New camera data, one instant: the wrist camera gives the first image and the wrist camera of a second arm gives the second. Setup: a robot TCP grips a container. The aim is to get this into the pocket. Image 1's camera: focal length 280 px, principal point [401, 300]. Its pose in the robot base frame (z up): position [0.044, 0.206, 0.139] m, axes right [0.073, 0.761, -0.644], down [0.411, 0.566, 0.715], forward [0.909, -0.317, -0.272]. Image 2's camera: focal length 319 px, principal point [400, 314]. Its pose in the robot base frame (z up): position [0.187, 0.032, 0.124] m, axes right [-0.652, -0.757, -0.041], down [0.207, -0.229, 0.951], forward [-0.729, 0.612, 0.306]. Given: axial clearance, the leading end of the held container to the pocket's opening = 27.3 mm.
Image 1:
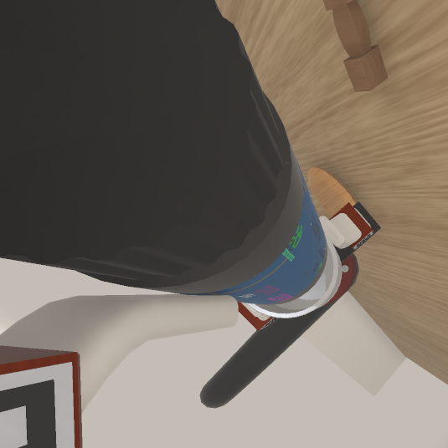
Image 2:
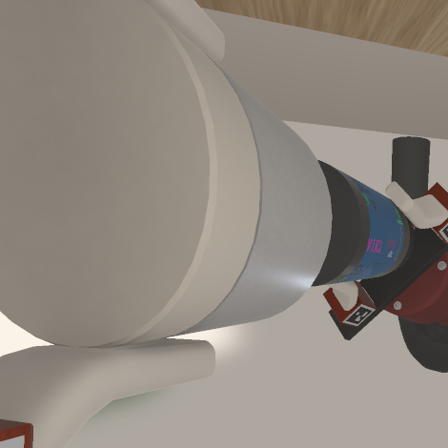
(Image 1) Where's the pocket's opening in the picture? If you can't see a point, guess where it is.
[284, 266]

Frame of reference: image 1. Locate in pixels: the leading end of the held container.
[271, 250]

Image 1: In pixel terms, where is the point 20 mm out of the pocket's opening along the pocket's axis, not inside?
[271, 262]

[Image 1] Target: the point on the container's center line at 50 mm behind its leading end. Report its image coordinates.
[194, 190]

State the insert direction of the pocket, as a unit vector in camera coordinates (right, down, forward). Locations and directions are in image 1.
[-0.16, -0.04, 0.99]

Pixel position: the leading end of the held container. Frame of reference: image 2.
[300, 224]

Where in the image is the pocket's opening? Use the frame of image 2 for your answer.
[237, 220]

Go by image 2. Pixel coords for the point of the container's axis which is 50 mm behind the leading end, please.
[362, 235]

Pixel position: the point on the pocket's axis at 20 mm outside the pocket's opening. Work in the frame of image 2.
[284, 233]

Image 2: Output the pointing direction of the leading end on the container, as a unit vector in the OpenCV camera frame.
[-0.29, 0.16, -0.94]

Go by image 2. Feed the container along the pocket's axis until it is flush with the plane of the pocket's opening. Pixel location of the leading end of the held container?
[241, 203]

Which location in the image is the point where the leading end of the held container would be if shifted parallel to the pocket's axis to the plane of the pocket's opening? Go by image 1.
[289, 258]

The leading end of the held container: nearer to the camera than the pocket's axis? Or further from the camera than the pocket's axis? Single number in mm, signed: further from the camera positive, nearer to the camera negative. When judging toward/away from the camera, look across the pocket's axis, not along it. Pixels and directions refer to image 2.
-0.1

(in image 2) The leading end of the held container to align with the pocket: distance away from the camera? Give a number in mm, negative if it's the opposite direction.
+0.1

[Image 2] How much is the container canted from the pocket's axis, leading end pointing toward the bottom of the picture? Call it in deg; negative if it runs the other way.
+5

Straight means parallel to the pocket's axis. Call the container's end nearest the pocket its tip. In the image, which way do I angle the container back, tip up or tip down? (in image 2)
Tip up

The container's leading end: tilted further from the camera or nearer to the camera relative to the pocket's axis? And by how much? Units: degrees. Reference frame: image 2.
further, 3°
